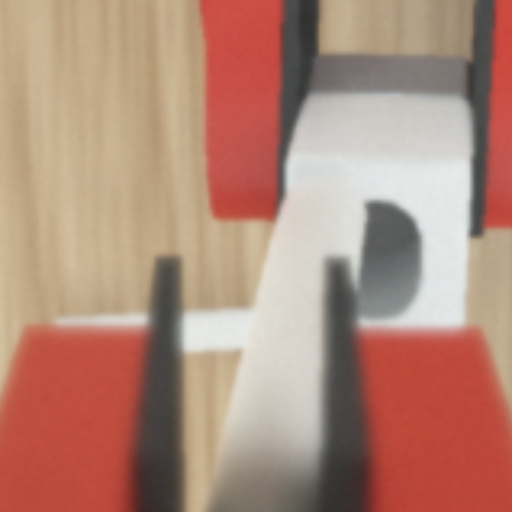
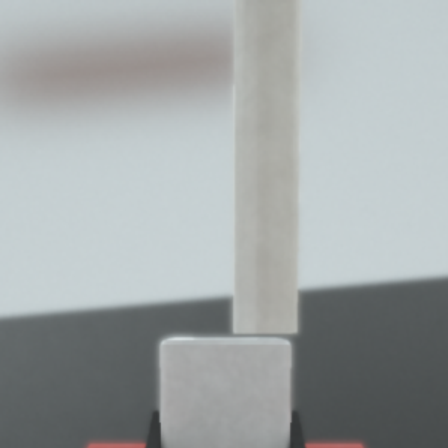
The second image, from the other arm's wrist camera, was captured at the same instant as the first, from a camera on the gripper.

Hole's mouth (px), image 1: (375, 262)
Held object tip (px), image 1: (318, 232)
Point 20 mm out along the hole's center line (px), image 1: (358, 395)
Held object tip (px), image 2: (265, 333)
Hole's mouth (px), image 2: (225, 338)
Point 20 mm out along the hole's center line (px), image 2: (225, 96)
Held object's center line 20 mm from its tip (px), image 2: (267, 84)
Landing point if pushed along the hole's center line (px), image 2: (265, 338)
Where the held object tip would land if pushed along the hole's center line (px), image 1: (318, 229)
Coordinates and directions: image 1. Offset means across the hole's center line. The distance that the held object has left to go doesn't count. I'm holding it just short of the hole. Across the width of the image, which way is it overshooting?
To the left.
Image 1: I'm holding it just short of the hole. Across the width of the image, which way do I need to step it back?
To the right.
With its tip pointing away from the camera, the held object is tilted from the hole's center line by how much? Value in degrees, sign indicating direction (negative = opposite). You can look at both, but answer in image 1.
0.0
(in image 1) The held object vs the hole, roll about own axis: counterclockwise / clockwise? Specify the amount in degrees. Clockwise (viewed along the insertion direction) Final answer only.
Clockwise, 15.7°
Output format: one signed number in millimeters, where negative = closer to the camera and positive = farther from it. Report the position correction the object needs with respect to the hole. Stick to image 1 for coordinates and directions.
1.5
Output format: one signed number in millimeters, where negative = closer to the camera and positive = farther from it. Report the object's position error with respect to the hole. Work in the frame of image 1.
-1.5
